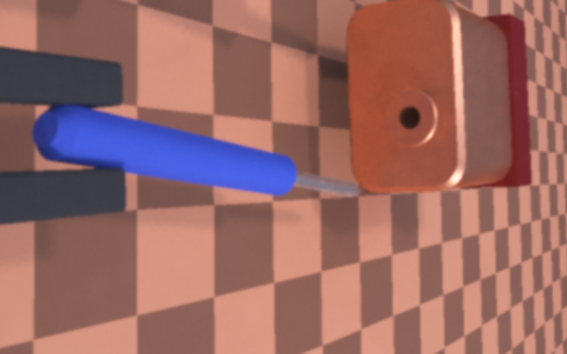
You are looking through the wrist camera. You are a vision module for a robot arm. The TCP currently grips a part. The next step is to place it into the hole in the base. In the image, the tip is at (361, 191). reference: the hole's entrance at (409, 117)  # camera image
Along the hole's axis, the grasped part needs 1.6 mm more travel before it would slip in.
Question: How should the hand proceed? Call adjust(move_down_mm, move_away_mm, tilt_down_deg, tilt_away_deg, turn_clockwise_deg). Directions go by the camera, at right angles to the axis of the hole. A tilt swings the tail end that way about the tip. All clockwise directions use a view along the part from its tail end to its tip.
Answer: adjust(-20.7, -15.4, 10, 0, 0)
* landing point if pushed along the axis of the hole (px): (364, 191)
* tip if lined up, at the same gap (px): (407, 117)
